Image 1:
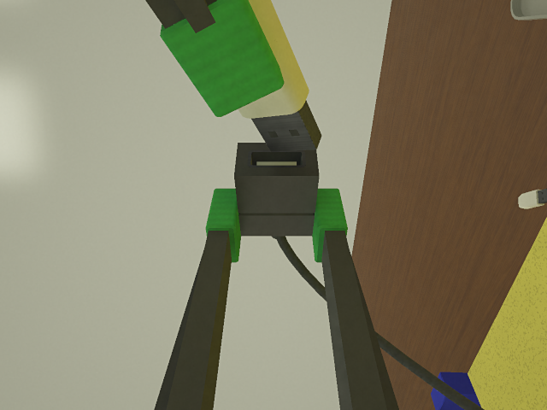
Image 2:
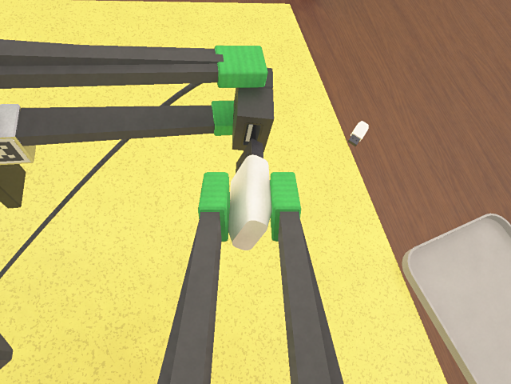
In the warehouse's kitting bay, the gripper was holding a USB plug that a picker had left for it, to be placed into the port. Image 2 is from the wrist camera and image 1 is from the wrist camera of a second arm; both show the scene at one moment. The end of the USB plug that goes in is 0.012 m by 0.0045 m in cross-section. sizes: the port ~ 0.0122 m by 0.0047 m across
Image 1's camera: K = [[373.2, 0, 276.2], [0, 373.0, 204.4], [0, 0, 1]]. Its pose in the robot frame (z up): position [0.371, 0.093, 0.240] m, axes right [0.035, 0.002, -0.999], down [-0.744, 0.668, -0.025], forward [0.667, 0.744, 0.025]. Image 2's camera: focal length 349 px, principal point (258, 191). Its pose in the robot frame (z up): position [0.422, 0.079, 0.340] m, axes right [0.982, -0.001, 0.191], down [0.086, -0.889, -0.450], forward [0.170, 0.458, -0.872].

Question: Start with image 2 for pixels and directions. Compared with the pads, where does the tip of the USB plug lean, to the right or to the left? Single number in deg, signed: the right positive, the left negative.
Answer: 0
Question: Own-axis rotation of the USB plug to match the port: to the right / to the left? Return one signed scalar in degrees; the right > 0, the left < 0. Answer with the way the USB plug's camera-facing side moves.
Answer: -21
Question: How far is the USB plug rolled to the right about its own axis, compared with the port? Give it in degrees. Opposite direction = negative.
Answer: 21
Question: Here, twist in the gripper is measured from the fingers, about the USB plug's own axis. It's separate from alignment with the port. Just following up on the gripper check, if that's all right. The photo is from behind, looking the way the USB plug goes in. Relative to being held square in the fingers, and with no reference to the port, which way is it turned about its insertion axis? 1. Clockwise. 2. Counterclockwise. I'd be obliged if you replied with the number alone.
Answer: 1
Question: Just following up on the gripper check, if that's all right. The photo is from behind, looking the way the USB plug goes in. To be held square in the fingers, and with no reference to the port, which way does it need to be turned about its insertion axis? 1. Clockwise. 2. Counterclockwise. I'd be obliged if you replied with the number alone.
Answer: 2
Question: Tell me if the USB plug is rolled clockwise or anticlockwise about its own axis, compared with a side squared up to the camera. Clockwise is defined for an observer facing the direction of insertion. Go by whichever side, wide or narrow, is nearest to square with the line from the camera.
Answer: Clockwise
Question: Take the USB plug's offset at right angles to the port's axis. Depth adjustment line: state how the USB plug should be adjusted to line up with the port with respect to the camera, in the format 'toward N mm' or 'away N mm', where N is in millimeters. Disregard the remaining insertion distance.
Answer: toward 4 mm
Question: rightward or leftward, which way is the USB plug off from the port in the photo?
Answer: leftward
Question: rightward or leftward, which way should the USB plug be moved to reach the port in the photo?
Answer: rightward
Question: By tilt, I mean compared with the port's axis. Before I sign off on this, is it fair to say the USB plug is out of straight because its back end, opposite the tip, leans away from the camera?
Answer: No
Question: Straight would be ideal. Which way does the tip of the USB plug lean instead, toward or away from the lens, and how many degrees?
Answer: Away from the lens, 24°
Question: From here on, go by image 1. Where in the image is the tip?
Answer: (296, 144)
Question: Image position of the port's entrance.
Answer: (276, 158)
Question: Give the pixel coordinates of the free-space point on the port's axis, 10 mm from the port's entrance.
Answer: (276, 124)
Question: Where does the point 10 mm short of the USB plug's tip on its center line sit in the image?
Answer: (278, 111)
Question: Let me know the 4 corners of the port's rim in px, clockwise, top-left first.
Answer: (251, 152), (301, 152), (302, 165), (250, 165)
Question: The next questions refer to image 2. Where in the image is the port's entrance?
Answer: (251, 135)
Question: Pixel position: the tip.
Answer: (249, 153)
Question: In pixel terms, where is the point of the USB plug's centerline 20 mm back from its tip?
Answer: (249, 188)
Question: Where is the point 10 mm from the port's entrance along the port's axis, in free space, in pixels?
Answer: (251, 159)
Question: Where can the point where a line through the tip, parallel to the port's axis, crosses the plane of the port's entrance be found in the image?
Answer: (249, 142)
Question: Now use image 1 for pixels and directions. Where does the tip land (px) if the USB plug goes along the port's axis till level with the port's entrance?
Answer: (295, 159)
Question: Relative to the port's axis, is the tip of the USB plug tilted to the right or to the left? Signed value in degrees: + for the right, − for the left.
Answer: 24
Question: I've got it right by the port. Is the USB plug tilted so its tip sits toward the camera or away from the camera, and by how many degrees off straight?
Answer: Tip away from the camera, 3°
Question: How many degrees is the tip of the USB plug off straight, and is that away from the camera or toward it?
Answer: 3°, away from the camera
